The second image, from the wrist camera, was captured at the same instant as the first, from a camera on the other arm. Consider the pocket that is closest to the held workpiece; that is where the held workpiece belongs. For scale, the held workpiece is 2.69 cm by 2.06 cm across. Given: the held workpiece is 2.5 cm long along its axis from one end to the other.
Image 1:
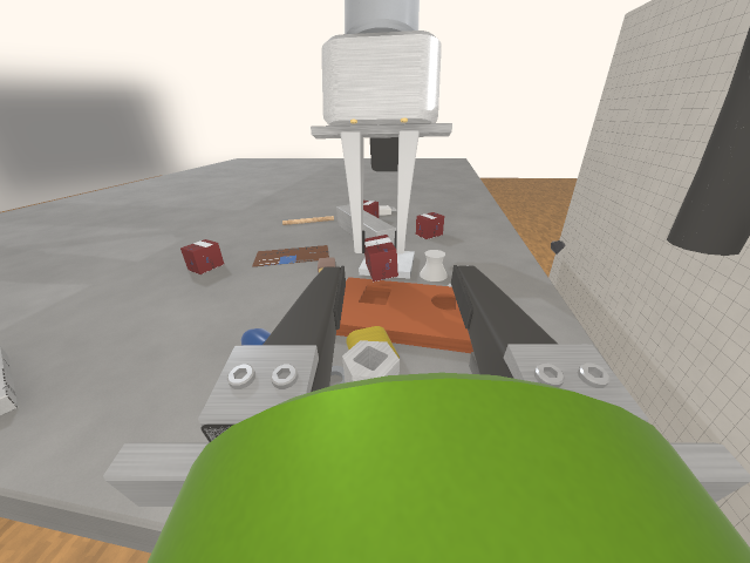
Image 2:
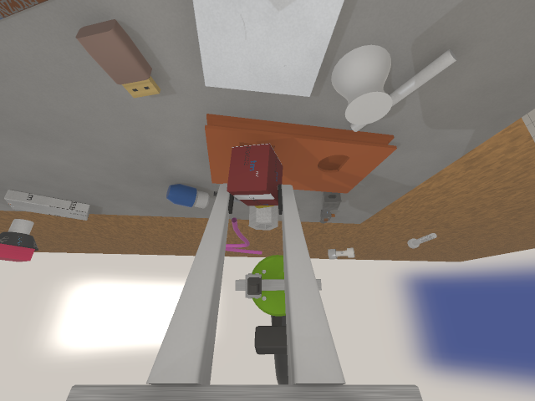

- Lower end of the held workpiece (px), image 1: (381, 270)
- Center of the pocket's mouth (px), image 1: (375, 294)
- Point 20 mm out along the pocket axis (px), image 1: (375, 271)
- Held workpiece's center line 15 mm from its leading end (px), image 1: (380, 254)
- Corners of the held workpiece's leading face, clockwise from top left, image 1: (366, 264), (388, 260), (397, 276), (373, 281)
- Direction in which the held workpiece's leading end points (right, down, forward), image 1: [0.10, 0.81, 0.58]
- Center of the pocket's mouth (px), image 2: (255, 156)
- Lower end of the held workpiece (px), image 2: (259, 156)
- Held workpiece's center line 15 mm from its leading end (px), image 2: (257, 181)
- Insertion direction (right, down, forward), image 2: [0.01, -0.92, 0.40]
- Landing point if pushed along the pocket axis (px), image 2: (259, 139)
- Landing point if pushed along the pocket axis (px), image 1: (381, 283)

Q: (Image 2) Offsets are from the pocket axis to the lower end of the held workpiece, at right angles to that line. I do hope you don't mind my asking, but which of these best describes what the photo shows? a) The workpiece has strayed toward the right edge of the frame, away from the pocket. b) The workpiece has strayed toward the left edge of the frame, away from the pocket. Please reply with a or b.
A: a

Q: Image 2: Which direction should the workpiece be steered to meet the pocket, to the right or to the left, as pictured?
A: It should be steered to the left.

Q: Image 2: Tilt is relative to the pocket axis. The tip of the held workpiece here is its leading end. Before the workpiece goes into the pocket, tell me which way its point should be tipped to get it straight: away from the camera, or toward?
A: Away

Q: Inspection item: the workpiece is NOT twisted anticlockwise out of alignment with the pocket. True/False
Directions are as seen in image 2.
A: False

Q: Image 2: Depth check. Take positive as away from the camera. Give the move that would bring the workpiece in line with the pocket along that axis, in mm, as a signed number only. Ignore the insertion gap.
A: +18.1

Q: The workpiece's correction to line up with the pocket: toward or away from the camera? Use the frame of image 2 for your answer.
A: Away

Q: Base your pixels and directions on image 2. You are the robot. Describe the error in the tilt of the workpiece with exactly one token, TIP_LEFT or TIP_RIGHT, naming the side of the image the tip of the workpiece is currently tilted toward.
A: TIP_RIGHT

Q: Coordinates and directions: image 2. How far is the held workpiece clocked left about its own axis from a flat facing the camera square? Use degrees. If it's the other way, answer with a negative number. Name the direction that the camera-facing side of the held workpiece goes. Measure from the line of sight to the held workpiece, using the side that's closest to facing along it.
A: 21.7

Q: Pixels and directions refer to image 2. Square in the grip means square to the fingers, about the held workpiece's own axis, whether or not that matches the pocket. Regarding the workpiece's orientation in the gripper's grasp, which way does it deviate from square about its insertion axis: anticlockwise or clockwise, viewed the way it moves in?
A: Anticlockwise

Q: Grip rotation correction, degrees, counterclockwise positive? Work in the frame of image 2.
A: -18.6°
